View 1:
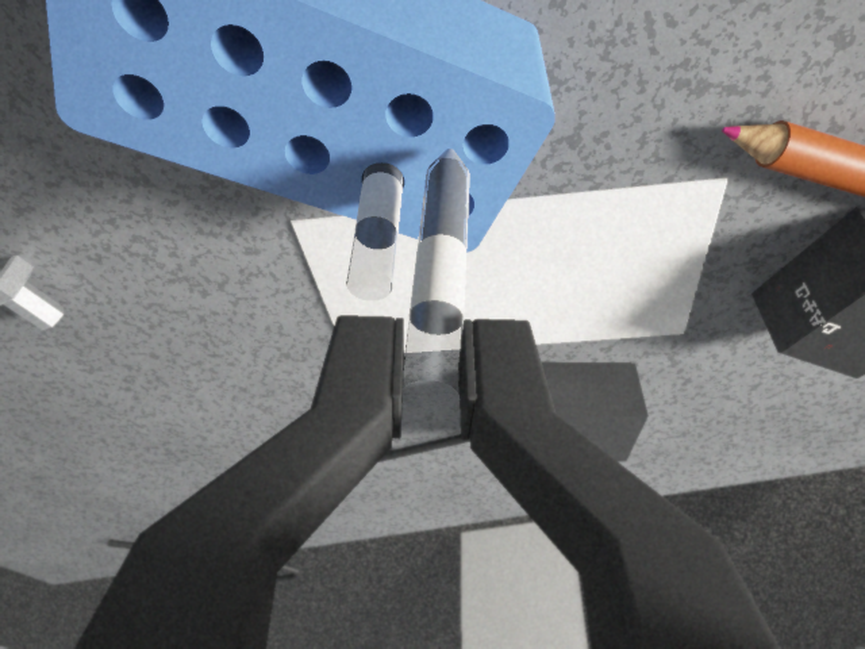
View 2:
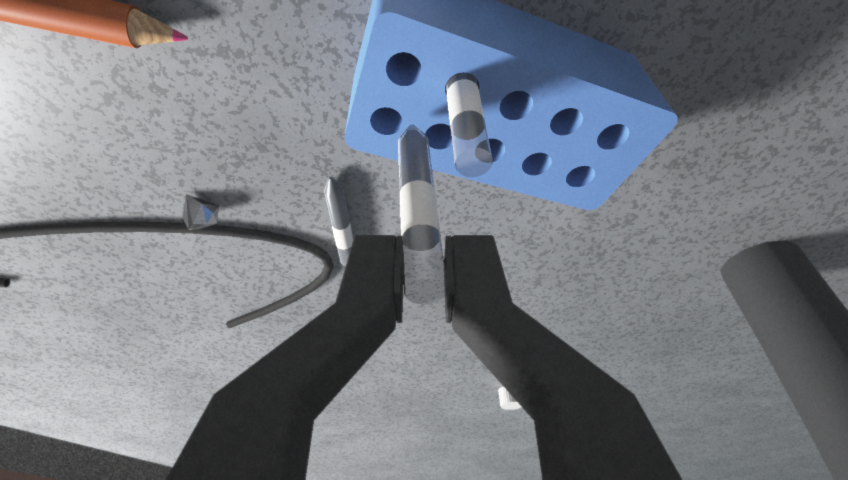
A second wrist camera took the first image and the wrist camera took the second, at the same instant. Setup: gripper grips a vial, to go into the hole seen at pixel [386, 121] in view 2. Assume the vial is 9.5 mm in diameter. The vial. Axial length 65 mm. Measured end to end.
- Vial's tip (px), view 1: [449, 152]
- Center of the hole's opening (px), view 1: [486, 144]
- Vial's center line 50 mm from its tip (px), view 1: [435, 325]
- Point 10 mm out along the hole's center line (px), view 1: [487, 170]
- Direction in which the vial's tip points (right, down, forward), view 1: [0.07, -0.78, 0.62]
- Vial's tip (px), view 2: [412, 127]
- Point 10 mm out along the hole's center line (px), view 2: [385, 140]
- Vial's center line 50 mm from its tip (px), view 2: [421, 242]
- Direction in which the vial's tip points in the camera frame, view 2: [-0.07, -0.74, 0.67]
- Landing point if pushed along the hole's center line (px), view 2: [411, 120]
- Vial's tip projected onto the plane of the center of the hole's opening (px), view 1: [449, 143]

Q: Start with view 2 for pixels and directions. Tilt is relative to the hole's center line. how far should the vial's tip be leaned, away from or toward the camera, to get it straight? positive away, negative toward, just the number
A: -2°

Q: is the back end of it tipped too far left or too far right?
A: right

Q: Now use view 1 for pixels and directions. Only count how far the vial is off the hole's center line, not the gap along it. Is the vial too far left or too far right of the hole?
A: left

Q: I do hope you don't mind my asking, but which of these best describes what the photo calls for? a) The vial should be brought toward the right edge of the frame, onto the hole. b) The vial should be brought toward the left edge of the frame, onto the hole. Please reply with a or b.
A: a
